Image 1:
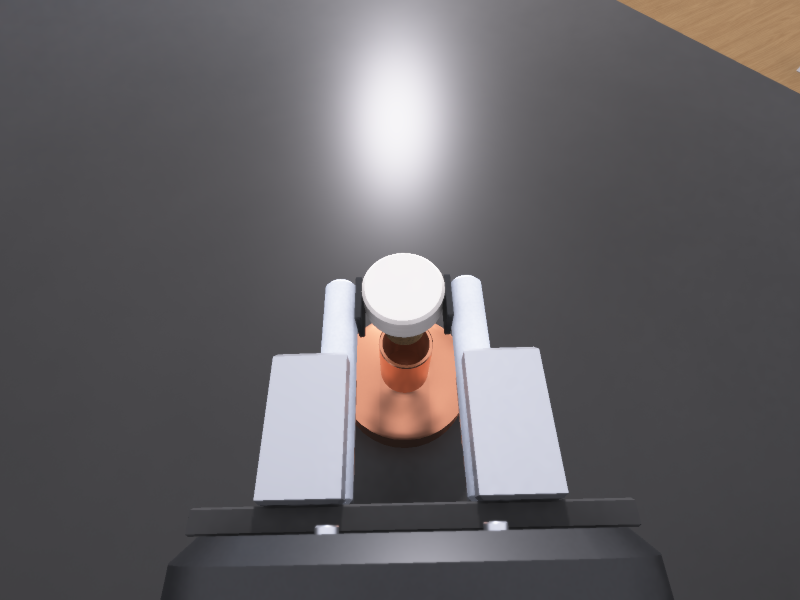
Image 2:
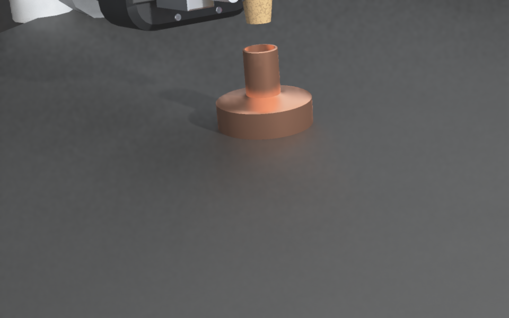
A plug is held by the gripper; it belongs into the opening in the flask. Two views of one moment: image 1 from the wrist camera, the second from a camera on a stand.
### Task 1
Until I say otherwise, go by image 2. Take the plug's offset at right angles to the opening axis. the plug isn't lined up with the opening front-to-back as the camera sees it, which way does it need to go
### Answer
forward, toward the camera
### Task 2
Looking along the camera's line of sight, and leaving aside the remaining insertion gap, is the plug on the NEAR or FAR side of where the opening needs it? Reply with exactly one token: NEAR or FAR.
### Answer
FAR
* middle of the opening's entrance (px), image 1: (406, 342)
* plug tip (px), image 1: (404, 326)
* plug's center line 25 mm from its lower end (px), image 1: (403, 292)
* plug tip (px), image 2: (258, 22)
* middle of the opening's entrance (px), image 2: (260, 48)
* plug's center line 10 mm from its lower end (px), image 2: (257, 5)
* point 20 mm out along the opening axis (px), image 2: (257, 16)
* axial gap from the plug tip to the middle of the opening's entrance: 16 mm
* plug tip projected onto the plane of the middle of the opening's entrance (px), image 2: (260, 47)
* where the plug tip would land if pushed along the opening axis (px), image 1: (403, 344)
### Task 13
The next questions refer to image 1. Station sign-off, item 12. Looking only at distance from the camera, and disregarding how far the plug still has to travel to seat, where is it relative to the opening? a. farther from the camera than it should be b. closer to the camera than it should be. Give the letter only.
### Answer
b
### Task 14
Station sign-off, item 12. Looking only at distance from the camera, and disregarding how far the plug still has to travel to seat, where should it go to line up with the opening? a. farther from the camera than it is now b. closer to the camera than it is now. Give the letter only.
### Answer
a
